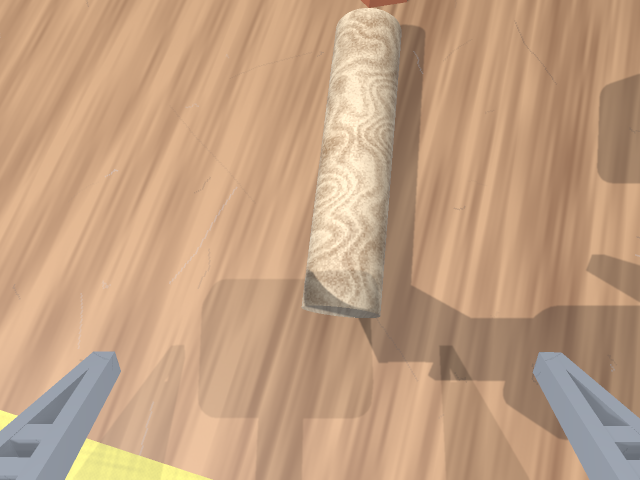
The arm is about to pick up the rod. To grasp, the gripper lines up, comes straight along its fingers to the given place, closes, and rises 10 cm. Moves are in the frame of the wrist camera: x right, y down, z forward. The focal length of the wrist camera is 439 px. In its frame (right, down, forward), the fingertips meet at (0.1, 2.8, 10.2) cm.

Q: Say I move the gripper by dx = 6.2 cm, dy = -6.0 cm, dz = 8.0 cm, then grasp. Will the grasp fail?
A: Yes.
